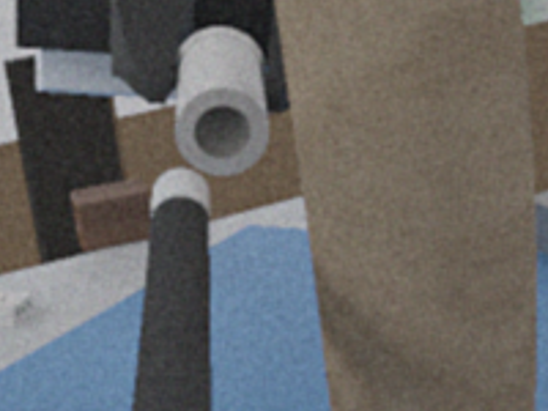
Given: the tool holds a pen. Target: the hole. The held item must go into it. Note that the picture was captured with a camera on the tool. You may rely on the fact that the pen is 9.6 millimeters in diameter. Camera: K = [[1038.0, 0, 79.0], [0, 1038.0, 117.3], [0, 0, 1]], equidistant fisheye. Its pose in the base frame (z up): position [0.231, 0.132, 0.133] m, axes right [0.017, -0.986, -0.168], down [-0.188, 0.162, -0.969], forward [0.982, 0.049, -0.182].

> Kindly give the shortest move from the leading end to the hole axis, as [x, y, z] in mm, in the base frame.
[-0.8, -7.4, -1.0]

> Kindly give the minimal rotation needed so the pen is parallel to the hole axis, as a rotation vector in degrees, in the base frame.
[0, 0, 0]

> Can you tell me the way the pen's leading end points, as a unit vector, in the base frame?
[0.98, -0.12, 0.16]

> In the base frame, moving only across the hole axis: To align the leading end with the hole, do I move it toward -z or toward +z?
-z

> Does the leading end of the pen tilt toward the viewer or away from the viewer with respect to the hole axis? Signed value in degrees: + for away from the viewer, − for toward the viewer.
0

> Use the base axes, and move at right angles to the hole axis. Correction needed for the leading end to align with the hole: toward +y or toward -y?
-y
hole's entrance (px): (222, 132)
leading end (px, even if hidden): (181, 191)
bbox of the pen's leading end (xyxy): [159, 171, 203, 211]
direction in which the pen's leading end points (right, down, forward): [0.11, -0.35, 0.93]
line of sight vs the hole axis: 22°
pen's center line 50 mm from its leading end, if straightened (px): (171, 353)
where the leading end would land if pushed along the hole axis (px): (184, 133)
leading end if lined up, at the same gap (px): (224, 191)
